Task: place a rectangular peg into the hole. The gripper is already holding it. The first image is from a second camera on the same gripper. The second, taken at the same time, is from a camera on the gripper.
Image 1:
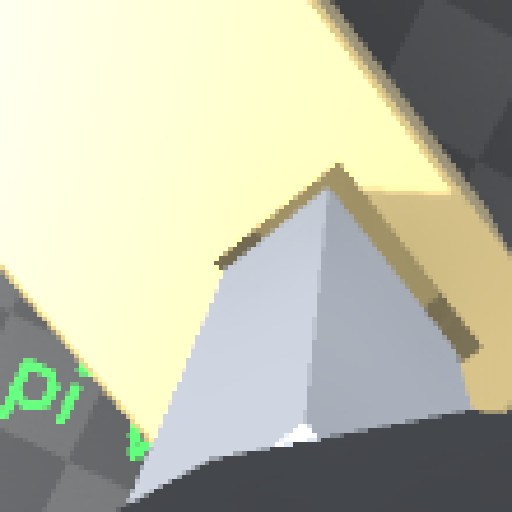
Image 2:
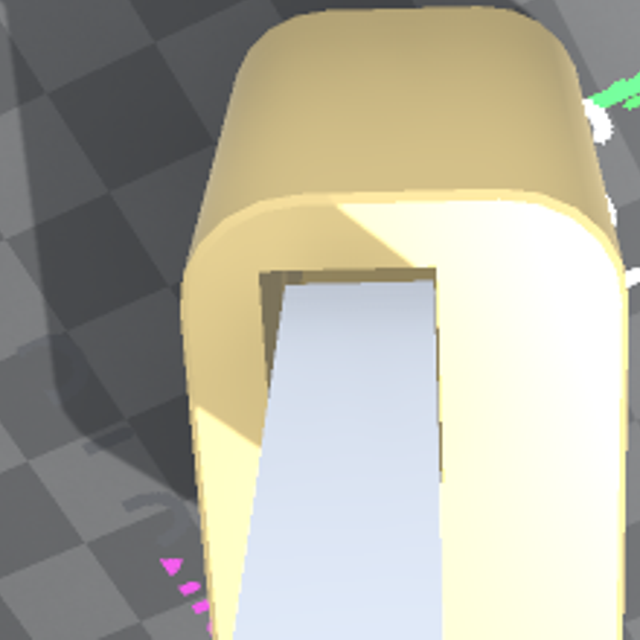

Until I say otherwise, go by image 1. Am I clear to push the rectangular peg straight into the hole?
Yes. It's lined up and straight, so guide it straight in.
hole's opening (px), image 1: (349, 305)
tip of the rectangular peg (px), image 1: (340, 311)
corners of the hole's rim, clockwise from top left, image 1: (213, 262), (339, 160), (483, 347), (358, 441)
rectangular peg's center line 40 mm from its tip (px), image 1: (338, 408)
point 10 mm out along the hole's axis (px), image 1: (348, 324)
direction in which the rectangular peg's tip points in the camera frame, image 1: [0.01, -0.34, 0.94]
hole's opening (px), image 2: (353, 380)
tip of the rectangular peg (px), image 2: (364, 381)
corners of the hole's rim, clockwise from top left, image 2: (258, 271), (436, 266), (443, 482), (274, 487)
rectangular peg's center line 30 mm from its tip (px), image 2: (352, 616)
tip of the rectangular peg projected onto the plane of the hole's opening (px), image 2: (364, 380)
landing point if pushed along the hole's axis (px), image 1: (340, 311)
